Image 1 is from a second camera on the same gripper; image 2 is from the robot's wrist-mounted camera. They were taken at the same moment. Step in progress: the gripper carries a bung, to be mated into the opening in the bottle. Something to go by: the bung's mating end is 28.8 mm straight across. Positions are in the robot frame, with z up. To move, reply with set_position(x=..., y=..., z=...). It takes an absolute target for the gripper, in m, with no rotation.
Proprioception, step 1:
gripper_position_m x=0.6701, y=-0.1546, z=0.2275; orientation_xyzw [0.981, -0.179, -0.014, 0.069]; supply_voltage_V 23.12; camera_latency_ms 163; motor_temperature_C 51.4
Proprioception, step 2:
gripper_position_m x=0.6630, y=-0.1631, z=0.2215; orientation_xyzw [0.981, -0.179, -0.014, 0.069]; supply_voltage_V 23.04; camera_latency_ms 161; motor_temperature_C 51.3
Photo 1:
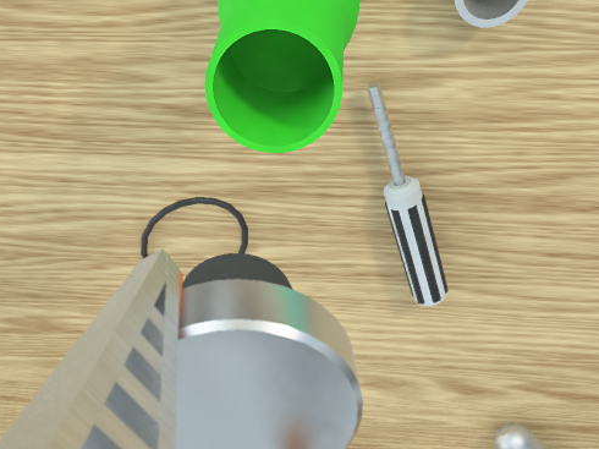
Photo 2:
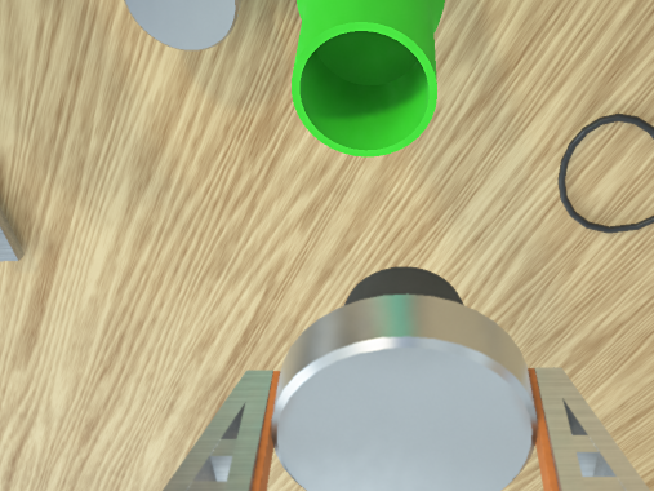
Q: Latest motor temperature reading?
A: 51.3 C

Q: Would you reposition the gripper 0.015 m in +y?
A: set_position(x=0.6630, y=-0.1481, z=0.2215)
